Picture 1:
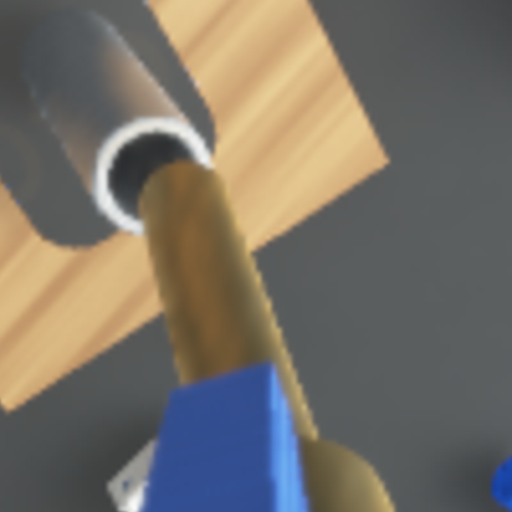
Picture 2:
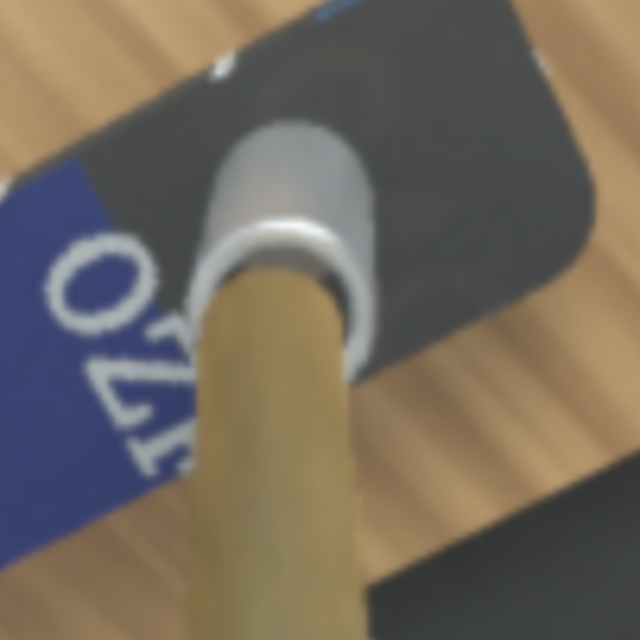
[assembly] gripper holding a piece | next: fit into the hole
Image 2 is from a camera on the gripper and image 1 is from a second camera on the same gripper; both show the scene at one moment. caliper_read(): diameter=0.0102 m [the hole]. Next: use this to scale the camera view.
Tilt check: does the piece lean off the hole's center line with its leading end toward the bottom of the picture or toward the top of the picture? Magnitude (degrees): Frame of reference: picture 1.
2° up
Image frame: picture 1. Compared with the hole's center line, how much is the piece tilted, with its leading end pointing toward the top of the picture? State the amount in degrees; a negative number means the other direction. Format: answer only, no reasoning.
2
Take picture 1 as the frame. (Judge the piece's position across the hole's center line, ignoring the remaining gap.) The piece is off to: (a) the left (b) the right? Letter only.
b
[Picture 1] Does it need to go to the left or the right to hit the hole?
left
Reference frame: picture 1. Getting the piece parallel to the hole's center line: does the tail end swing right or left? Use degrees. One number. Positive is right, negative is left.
8
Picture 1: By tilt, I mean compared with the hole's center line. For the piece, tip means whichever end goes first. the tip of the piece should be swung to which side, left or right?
left
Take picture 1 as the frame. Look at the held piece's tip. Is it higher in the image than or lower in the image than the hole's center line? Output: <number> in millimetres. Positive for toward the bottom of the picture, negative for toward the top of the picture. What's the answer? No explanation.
-0.6
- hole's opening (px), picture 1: (153, 178)
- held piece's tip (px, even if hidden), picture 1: (182, 200)
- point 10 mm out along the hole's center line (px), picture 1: (176, 212)
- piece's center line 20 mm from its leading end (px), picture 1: (208, 284)
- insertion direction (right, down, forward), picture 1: [-0.27, -0.56, 0.79]
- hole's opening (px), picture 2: (281, 319)
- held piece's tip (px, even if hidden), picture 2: (270, 331)
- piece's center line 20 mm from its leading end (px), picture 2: (272, 449)
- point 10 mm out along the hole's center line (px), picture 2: (278, 352)
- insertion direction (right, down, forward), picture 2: [0.06, -0.43, 0.90]
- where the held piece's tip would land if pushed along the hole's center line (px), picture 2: (272, 303)
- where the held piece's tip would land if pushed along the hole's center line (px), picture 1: (162, 172)
